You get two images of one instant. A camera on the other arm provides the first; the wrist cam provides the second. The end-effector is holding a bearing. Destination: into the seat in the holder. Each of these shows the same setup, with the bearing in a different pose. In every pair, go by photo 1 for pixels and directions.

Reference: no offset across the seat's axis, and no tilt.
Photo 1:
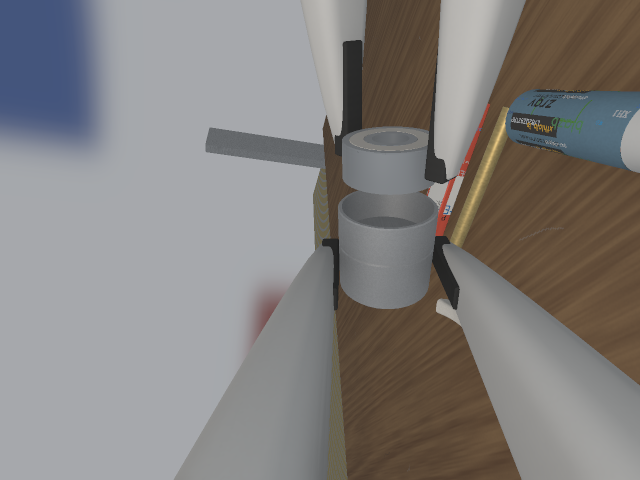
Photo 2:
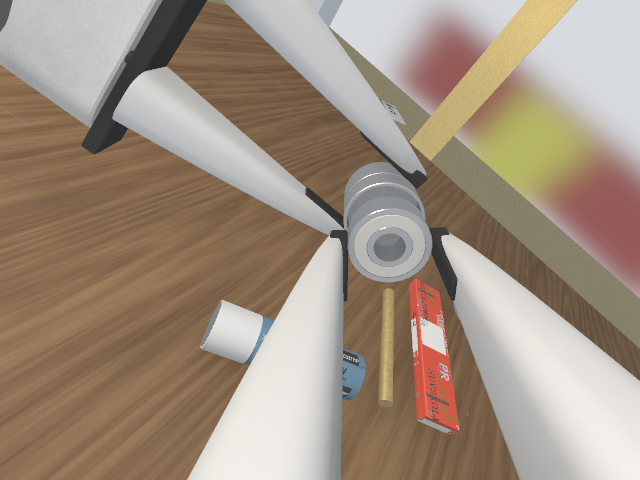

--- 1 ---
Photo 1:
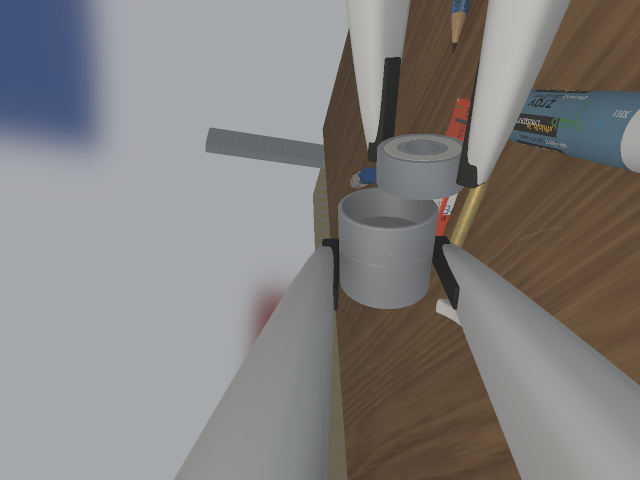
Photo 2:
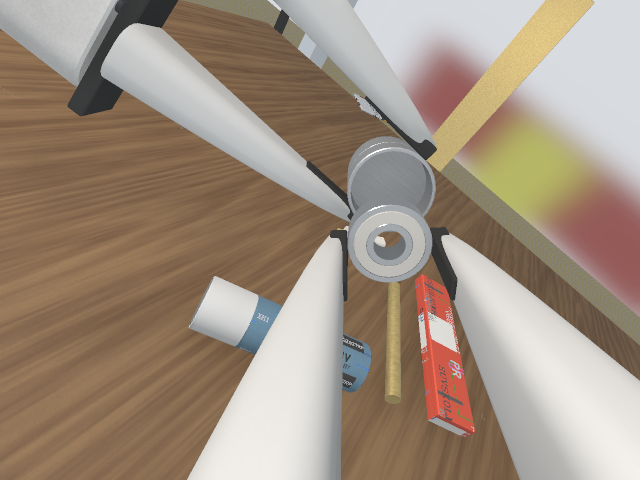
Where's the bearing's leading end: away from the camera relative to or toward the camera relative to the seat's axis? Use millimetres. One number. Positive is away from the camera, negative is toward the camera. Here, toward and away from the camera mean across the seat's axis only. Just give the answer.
12

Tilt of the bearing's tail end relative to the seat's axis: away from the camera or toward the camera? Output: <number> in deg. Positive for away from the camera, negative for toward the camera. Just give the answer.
-2

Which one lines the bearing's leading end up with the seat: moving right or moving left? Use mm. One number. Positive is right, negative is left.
-10
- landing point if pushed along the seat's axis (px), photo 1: (418, 193)

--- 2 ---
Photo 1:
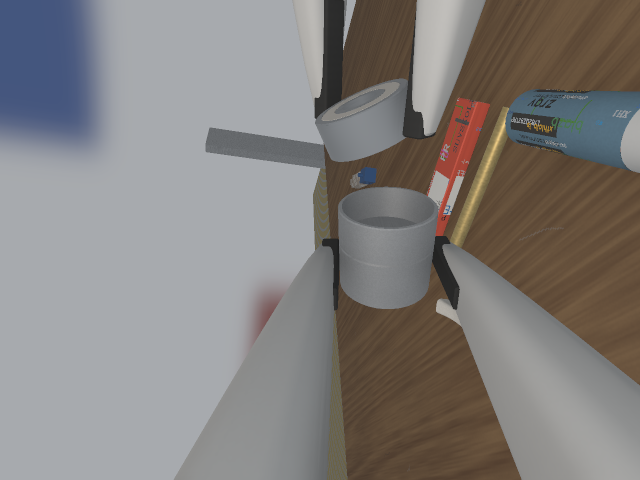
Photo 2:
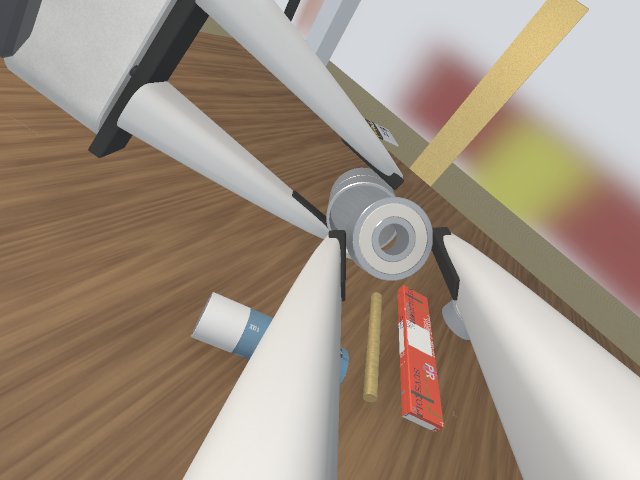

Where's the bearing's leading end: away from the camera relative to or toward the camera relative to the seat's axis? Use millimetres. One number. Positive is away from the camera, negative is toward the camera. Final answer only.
4

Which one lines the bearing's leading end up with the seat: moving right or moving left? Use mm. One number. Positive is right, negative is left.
5
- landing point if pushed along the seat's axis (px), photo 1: (371, 200)

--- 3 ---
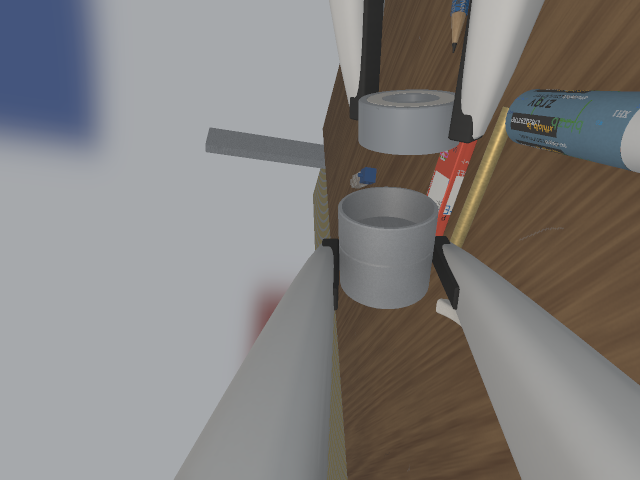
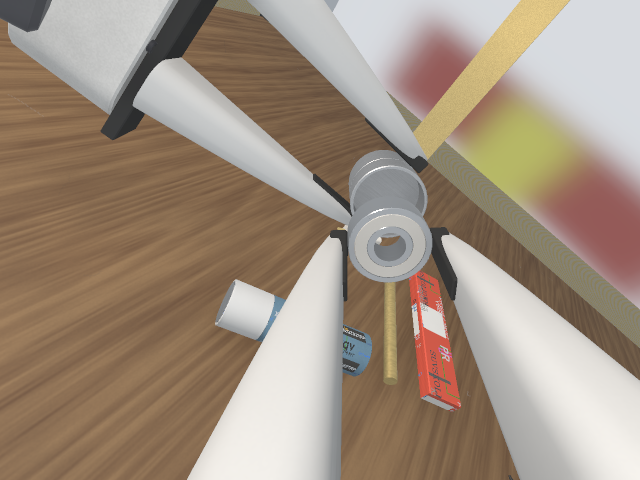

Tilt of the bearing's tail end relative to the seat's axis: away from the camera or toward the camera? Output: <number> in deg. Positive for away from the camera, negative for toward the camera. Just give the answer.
0

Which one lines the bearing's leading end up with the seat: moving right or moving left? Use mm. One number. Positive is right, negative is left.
-5
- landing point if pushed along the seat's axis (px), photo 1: (402, 204)
